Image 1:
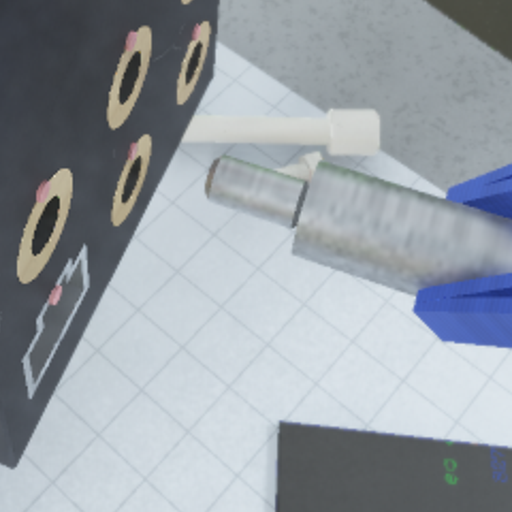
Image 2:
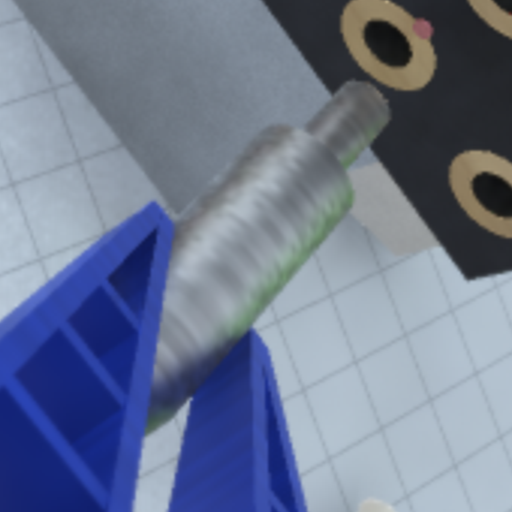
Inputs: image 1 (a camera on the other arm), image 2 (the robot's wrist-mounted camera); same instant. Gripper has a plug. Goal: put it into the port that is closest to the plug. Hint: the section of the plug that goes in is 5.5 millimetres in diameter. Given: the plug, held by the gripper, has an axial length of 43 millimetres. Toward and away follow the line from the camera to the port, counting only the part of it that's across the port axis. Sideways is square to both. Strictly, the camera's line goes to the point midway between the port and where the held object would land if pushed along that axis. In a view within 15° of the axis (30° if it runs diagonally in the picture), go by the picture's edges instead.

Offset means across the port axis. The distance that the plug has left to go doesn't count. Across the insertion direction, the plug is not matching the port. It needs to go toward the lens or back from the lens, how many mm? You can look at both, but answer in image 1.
Back from the lens, 2.2 mm.
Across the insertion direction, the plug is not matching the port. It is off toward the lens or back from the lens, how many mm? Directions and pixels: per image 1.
Toward the lens, 2.2 mm.
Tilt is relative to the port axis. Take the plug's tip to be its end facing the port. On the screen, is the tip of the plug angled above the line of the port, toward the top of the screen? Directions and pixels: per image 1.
No
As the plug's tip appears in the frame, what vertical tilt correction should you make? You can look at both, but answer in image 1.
Tip tilted up
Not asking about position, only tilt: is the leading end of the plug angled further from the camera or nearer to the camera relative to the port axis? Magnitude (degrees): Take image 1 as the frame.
nearer, 1°
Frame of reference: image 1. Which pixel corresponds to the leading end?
(210, 175)
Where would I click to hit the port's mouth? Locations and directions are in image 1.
(131, 179)
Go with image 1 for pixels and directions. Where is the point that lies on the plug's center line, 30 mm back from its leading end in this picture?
(483, 264)
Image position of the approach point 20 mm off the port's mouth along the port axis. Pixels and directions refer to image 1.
(298, 240)
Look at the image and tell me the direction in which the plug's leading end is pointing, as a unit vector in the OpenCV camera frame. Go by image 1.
[-0.93, -0.27, 0.26]
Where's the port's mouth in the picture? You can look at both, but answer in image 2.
(387, 43)
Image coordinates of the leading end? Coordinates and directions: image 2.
(370, 99)
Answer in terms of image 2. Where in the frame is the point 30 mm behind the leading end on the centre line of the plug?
(171, 318)
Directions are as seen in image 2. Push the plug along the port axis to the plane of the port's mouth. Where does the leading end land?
(420, 47)
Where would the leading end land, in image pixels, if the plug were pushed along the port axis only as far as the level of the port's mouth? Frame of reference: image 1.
(137, 150)
